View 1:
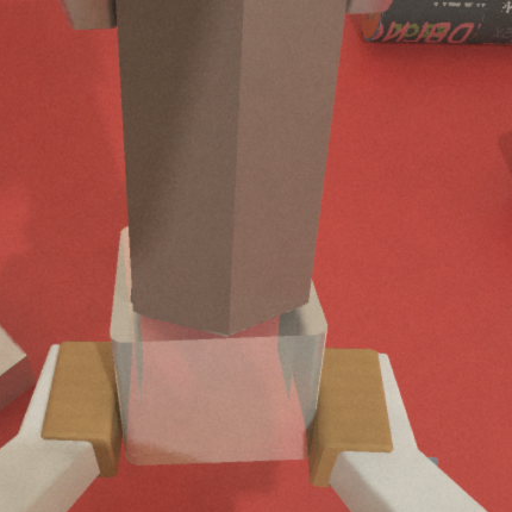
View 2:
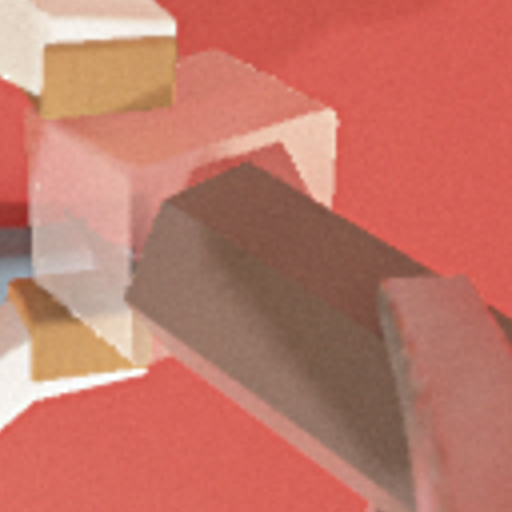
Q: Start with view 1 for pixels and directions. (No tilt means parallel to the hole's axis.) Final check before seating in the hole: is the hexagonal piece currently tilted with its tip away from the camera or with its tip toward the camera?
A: It is tilted with its tip 4° toward the camera.
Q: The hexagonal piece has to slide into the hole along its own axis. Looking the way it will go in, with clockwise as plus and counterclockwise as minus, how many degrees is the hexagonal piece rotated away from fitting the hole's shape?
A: -4°
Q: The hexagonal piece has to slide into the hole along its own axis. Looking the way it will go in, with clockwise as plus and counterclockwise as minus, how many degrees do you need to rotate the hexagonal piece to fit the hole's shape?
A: +4°
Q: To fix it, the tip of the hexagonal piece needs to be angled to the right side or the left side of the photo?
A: It needs to be angled to the right side.
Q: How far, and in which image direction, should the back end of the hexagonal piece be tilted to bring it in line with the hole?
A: 2° to the left
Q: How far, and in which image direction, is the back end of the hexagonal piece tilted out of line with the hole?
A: 2° to the right
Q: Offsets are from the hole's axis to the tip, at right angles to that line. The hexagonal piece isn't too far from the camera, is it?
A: No, it isn't.
